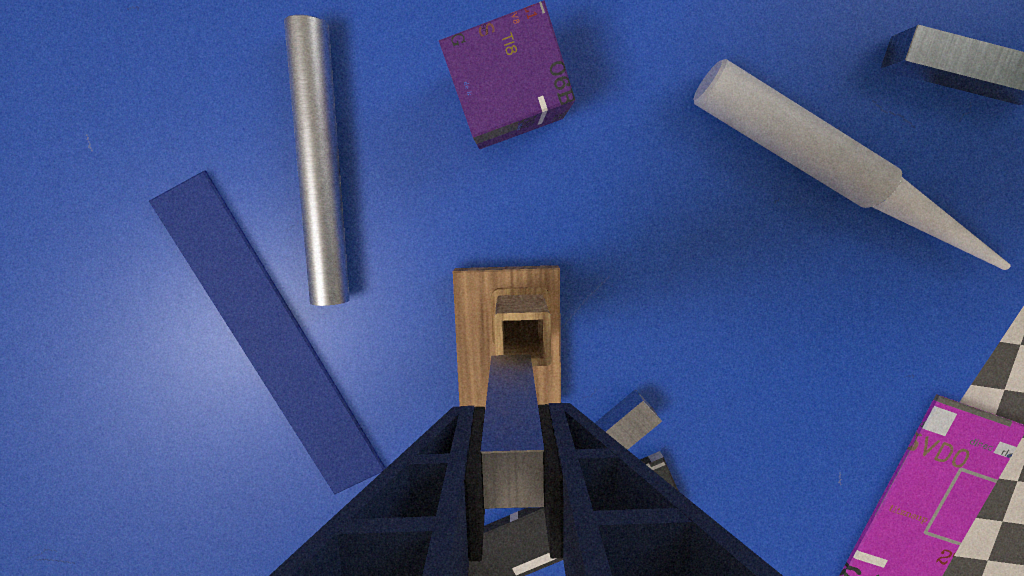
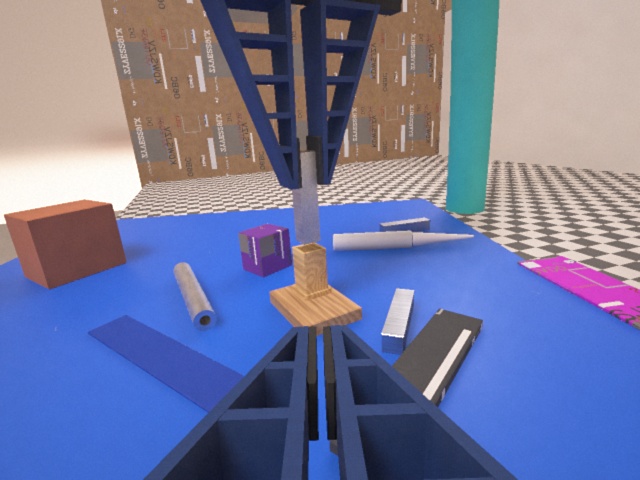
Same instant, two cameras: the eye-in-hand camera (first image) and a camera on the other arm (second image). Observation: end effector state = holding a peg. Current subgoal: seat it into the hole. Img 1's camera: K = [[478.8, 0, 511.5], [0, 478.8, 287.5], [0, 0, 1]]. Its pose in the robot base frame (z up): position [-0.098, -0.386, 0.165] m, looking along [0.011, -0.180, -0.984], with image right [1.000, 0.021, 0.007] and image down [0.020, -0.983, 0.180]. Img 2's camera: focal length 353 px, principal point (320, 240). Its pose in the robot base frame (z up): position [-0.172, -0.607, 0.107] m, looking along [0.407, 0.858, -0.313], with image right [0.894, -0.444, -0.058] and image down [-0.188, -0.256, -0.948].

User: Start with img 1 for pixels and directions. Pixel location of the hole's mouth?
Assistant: (523, 339)
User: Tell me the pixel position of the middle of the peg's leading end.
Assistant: (511, 373)
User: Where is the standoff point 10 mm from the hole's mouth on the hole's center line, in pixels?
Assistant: (524, 351)
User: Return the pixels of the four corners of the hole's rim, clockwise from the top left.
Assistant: (502, 321), (542, 319), (543, 358), (503, 359)
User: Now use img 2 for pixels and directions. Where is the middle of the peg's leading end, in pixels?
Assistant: (308, 240)
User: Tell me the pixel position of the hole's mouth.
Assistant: (308, 247)
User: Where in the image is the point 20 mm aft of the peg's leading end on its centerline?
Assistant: (305, 206)
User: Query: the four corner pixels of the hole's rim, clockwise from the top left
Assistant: (296, 247), (312, 243), (321, 248), (304, 252)
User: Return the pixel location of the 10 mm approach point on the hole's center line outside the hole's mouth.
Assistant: (307, 231)
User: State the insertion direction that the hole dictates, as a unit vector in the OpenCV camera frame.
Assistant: [0.06, 0.95, 0.31]
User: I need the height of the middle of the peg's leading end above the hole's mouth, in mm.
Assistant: 7.0
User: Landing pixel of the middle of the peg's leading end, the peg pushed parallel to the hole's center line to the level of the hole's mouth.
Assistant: (309, 252)
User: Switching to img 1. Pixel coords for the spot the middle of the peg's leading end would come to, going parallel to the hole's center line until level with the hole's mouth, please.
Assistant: (511, 364)
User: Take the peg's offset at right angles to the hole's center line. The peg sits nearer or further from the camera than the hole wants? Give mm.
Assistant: Further, 6.9 mm.
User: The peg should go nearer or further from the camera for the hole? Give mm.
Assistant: Nearer, 6.9 mm.
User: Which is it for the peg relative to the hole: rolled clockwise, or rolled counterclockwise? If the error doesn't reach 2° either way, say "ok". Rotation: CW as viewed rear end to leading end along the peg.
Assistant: ok
